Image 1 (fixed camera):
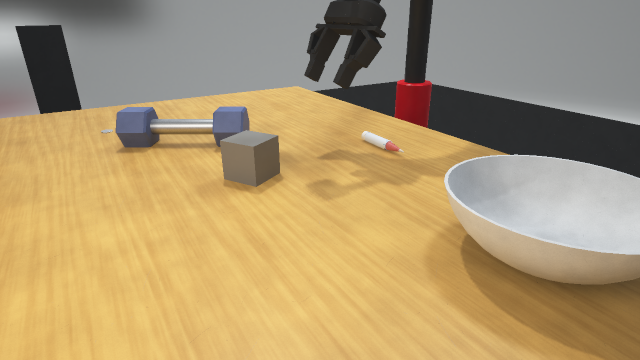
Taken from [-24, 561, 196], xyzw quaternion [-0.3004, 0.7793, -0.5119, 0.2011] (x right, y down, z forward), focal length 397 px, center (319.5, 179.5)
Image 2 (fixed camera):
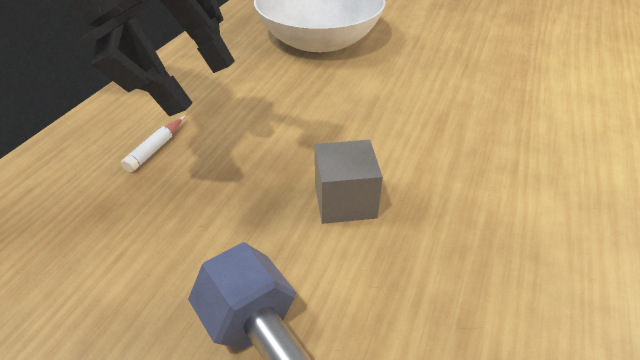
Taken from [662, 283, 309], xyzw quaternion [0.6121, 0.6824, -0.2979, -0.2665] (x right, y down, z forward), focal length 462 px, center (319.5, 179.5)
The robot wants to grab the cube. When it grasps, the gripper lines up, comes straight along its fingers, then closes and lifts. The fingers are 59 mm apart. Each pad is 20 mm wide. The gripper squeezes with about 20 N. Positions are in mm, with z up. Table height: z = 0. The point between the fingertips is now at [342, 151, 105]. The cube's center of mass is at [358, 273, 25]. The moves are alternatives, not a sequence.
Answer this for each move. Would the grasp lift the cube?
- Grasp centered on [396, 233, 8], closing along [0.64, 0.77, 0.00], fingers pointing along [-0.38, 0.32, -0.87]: No
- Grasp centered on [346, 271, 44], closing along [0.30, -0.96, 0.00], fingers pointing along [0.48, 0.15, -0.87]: Yes
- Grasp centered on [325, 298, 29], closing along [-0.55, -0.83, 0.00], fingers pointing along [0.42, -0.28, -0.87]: No
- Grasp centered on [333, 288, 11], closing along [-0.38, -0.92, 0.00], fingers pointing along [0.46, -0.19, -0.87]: No
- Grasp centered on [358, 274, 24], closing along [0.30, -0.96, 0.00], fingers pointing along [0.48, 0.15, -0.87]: Yes
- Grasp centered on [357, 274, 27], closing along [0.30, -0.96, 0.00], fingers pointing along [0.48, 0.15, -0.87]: Yes
